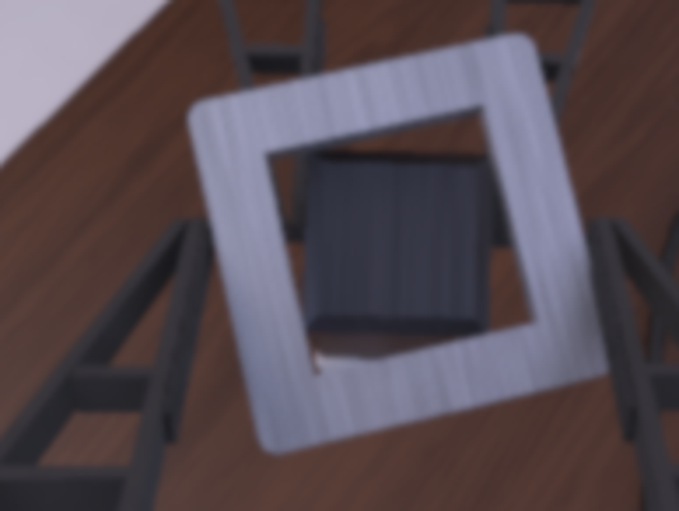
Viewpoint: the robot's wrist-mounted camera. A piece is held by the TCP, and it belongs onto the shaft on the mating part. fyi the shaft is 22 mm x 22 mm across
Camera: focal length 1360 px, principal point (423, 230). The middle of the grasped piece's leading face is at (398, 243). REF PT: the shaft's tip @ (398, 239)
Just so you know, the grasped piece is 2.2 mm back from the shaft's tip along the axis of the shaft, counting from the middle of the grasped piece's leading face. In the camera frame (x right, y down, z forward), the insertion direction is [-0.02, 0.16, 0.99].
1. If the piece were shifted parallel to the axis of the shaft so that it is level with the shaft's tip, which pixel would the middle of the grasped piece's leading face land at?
(398, 246)
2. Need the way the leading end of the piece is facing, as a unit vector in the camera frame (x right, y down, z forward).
[-0.06, 0.16, 0.99]
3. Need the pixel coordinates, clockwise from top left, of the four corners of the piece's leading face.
(190, 114), (524, 42), (609, 373), (265, 456)
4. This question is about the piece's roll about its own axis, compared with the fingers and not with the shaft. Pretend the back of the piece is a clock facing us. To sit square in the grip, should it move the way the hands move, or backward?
It should move the way the hands move, 13.2°.
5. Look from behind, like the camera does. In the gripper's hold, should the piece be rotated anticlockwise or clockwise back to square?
It should be rotated clockwise by 13.2 degrees.
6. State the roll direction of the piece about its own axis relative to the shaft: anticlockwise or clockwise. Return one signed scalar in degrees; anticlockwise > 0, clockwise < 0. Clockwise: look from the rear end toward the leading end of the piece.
14.9
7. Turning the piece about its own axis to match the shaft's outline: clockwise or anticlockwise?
clockwise
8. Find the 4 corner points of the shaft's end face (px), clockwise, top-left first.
(323, 161), (476, 166), (473, 318), (317, 314)
